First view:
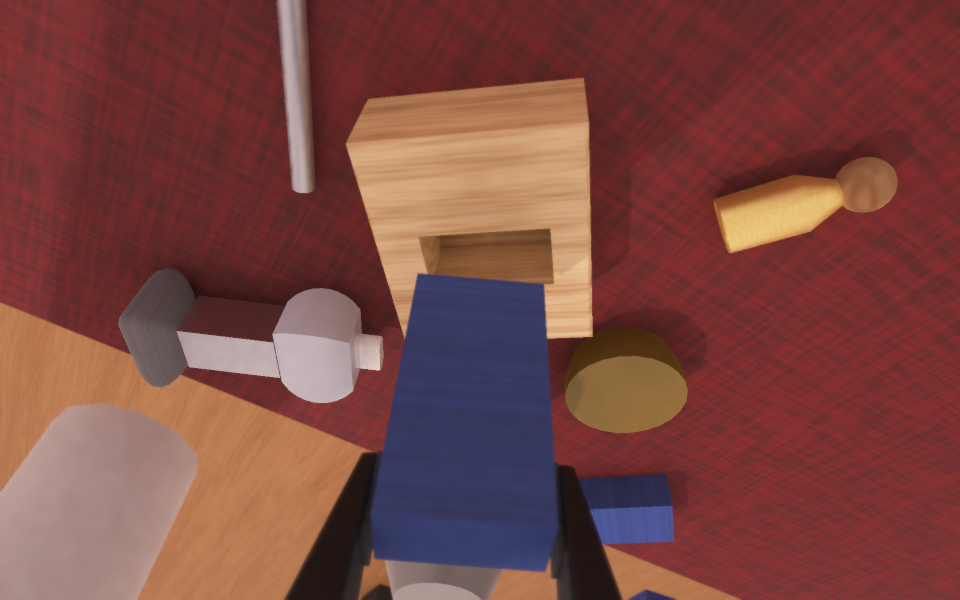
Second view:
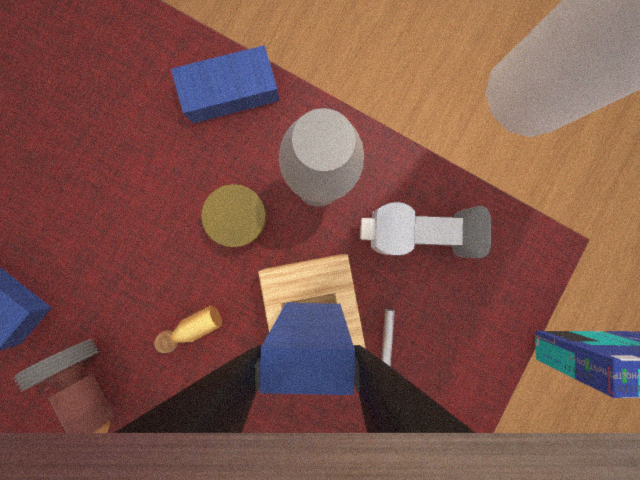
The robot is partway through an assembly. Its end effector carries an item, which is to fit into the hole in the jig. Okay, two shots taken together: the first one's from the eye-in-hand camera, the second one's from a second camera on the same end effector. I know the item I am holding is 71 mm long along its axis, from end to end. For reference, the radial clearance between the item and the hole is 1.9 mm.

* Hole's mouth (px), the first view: (487, 260)
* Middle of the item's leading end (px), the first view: (478, 301)
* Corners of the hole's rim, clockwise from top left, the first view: (418, 236), (550, 228), (554, 284), (431, 290)
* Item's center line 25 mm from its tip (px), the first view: (474, 368)
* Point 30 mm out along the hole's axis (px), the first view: (479, 332)
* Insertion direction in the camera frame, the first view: [0.08, -0.67, 0.74]
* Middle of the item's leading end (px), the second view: (312, 316)
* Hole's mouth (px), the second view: (310, 313)
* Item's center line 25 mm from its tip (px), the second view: (311, 329)
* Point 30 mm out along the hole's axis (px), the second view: (310, 325)
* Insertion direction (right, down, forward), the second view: [-0.04, 0.03, 1.00]
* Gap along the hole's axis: 16.4 mm
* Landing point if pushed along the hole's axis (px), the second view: (312, 310)
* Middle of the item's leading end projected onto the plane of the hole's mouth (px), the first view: (483, 265)

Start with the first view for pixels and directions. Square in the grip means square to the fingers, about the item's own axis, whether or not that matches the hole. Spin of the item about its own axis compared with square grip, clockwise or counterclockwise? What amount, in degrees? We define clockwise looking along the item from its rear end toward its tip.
1 deg clockwise

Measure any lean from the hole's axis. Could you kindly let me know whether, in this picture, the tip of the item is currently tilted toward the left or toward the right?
The tip is tilted toward the left.

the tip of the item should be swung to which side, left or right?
right

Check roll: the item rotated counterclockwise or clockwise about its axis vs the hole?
Clockwise

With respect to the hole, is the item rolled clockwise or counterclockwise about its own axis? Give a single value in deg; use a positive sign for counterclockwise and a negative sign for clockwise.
-12

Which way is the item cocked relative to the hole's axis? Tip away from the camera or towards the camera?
Away

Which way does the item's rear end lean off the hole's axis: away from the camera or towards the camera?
Towards

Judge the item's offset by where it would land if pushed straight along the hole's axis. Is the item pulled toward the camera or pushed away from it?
pushed

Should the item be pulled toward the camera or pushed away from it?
pulled
